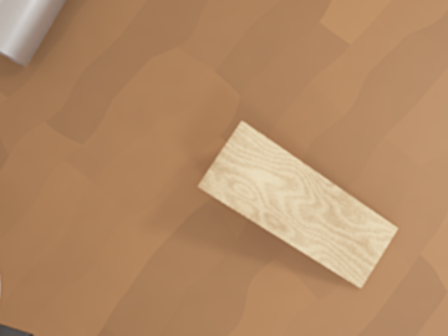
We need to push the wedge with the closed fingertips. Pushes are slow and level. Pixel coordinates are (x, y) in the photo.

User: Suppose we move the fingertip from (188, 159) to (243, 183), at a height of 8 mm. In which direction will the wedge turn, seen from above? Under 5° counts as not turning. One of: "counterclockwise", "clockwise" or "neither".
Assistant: neither
